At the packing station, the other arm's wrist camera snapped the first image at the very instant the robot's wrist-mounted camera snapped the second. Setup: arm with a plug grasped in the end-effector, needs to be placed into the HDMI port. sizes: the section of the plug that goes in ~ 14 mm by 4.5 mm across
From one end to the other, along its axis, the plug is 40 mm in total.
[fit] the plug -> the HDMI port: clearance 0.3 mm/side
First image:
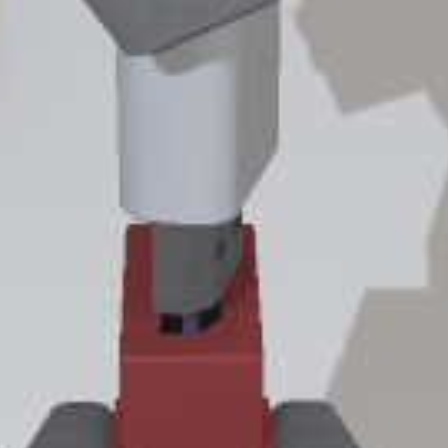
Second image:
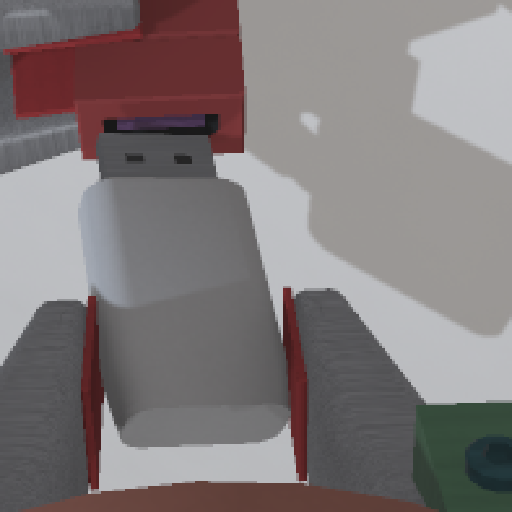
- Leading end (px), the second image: (150, 144)
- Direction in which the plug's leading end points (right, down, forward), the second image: [-0.16, -0.78, 0.60]
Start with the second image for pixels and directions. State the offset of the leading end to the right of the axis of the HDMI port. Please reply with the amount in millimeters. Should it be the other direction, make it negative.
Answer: -1
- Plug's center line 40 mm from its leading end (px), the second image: (206, 426)
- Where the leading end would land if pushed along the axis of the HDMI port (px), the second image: (149, 135)
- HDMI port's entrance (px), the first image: (190, 285)
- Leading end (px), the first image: (202, 280)
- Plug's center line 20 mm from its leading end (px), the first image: (202, 50)
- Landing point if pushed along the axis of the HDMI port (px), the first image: (202, 295)
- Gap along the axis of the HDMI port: 2 mm
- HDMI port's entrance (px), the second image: (161, 129)
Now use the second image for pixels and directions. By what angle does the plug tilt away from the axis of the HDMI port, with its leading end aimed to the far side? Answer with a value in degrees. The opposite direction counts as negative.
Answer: 0
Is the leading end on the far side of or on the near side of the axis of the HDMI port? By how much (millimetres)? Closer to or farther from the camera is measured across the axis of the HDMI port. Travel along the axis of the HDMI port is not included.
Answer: Far side, 1 mm
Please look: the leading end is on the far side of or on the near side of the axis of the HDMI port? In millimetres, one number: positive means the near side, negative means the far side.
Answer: -1
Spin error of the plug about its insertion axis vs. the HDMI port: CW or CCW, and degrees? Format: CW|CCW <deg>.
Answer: CW 15
